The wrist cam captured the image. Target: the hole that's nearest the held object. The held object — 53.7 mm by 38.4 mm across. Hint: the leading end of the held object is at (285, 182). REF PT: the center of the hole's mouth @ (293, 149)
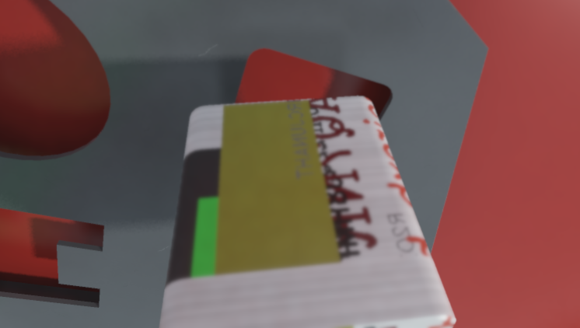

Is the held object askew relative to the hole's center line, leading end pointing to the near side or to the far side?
near side

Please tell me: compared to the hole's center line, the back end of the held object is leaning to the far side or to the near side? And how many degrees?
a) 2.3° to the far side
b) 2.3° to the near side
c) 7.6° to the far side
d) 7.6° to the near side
c

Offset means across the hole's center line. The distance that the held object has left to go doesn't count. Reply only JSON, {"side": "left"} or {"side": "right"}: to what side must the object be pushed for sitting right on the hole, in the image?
{"side": "right"}

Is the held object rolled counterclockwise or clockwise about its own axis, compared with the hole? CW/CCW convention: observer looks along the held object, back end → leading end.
counterclockwise

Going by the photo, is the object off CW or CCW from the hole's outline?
It's off 19.9° CCW.

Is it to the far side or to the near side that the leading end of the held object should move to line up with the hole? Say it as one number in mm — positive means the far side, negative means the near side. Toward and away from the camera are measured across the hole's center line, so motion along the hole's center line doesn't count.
1.9

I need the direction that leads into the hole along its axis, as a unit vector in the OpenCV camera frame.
[-0.06, -0.61, 0.79]

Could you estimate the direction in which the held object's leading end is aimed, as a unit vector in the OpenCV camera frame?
[-0.11, -0.71, 0.70]

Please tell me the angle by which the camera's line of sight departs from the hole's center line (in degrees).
39.0°

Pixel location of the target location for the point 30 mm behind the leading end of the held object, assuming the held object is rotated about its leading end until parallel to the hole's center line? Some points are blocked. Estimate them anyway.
(289, 291)

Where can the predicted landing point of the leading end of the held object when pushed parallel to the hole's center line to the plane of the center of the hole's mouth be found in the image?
(284, 144)
